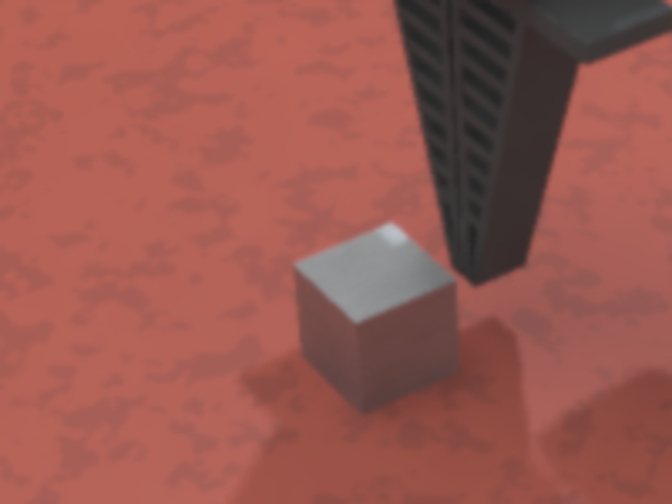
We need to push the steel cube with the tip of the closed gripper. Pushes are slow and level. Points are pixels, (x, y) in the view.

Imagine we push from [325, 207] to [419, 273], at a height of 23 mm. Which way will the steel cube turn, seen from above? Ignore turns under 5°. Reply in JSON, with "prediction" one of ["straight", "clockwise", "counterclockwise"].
{"prediction": "clockwise"}
